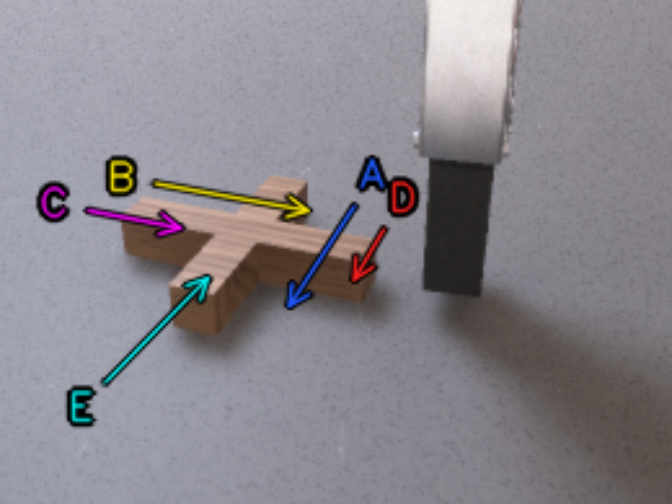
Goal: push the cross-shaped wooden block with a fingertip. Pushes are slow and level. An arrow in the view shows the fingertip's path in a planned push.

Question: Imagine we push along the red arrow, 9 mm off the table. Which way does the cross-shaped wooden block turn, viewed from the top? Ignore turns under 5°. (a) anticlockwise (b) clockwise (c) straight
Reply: b
